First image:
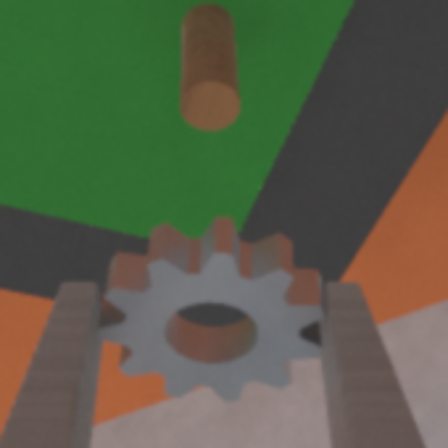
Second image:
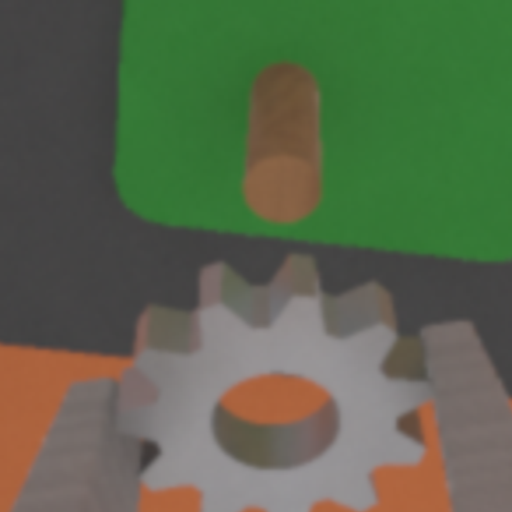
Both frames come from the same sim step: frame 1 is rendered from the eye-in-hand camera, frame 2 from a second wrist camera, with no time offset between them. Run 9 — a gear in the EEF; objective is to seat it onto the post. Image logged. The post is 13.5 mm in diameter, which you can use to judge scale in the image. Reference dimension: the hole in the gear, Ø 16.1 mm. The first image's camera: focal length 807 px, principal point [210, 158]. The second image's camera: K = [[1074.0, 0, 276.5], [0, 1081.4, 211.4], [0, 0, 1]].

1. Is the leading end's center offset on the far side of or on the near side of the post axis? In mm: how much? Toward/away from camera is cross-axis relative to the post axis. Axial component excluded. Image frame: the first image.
Far side, 4.5 mm

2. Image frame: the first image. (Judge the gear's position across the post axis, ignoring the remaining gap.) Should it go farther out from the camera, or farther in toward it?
Farther in toward the camera, 4.5 mm.

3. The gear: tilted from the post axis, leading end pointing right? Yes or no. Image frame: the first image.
Yes

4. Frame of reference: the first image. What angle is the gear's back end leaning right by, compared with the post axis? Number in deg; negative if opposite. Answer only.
-3

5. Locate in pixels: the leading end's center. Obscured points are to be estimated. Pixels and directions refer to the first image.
[212, 297]

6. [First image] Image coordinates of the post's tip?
[210, 106]

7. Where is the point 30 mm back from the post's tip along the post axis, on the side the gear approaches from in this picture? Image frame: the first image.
[212, 193]

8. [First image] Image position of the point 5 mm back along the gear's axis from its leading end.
[212, 319]

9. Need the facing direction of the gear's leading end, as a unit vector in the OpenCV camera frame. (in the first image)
[0.03, -0.62, 0.78]

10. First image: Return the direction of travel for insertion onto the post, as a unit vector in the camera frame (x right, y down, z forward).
[-0.02, -0.62, 0.78]

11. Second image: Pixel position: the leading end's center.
[274, 378]

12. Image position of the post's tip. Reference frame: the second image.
[282, 189]

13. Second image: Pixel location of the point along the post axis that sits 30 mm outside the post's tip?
[280, 295]

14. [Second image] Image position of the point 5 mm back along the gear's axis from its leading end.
[275, 405]

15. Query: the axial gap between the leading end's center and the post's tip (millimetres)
53.3 mm

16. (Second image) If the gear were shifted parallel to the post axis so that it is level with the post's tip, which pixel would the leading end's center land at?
[279, 167]

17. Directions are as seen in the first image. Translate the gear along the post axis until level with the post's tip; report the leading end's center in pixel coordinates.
[208, 122]
